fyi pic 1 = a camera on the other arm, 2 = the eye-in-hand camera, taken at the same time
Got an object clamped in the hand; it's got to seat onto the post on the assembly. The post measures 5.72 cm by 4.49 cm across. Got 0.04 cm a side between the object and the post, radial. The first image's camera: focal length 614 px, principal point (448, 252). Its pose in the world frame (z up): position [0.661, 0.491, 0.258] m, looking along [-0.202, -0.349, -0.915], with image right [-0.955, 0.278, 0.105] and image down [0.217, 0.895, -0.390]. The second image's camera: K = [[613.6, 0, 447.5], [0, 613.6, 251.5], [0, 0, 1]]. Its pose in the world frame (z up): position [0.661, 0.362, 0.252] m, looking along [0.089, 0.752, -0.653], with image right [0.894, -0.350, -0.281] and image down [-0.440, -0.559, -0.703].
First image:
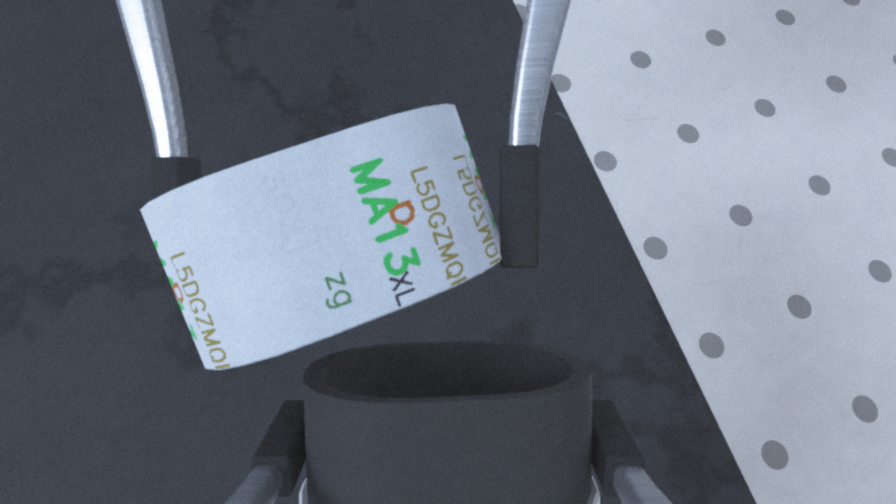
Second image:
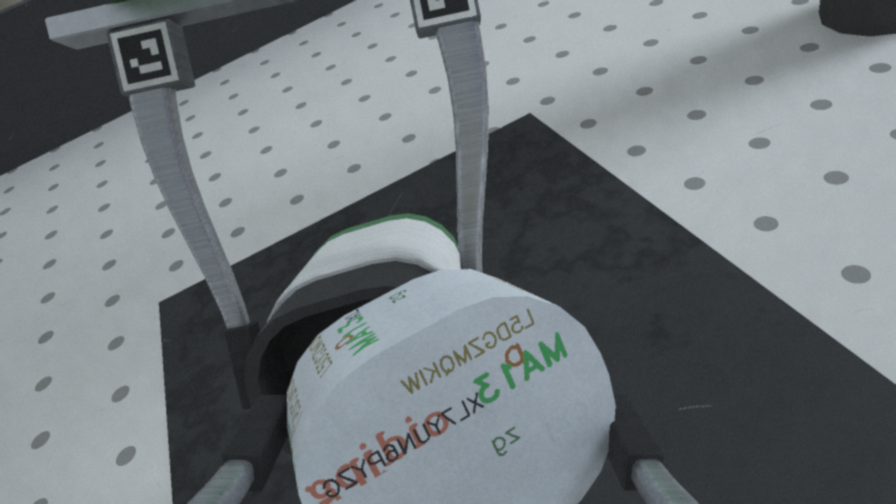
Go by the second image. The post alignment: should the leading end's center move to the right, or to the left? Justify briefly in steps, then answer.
Leading end at (424, 389), post at (358, 379)
Gap along the axis ≈ 13.3 mm
Pushed straight on, it lands at (425, 364)
Its miss has a component of 63.0 px to the right
Scale that way ≈ 3.97 px/mm
Offset = 63.0 / 3.97 = 15.9 mm
Final answer: left
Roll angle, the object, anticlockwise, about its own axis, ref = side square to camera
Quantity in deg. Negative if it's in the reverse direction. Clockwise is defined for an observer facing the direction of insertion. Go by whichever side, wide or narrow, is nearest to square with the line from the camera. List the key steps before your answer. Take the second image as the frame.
Across its leading end, its midline runs from (301, 459) to (535, 325)
Square to the camera, that would run from (316, 479) to (524, 305)
So it's rolled about 11° clockwise
Final answer: -11
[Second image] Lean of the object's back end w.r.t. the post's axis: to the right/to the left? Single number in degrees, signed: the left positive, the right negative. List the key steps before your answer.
Leading end at (424, 389)
30 mm back along its center line: (469, 445)
If it were straight, that would be at (419, 464)
The difference has a component of 46.0 px to the right
At about 5.42 px/mm, that's 46.0 / 5.42 = 8.5 mm
Its back end leans asin(8.5 / 30) = 16° that way, so its leading end points to the left
Final answer: -16
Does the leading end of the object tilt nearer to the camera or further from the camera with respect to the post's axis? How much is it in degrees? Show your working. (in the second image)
Leading end at (424, 389)
30 mm back along its center line: (469, 445)
If it were straight, that would be at (419, 464)
The difference has a component of 22.2 px nearer to the camera
At about 4.87 px/mm, that's 22.2 / 4.87 = 4.6 mm
Its back end leans asin(4.6 / 30) = 9° that way, so its leading end points further from the camera
Final answer: 9° further
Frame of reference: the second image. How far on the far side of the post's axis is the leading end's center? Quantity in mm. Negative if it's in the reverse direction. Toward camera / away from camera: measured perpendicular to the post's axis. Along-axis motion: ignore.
-7.2
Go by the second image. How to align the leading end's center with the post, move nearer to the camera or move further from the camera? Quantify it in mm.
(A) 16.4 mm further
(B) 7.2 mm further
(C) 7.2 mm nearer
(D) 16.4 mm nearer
B
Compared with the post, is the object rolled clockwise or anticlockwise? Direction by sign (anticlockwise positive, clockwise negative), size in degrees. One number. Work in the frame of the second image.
7
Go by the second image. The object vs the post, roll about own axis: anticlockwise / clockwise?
anticlockwise
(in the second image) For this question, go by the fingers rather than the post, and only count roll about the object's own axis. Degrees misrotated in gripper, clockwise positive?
-25°
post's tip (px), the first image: (447, 366)
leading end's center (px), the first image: (359, 303)
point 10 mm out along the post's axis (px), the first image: (446, 317)
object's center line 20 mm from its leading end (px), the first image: (324, 209)
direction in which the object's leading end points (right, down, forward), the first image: [0.33, 0.94, 0.11]
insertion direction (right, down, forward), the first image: [0.01, 1.00, 0.08]
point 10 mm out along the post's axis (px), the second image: (353, 398)
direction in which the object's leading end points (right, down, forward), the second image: [-0.31, -0.14, 0.94]
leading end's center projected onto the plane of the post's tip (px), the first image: (361, 368)
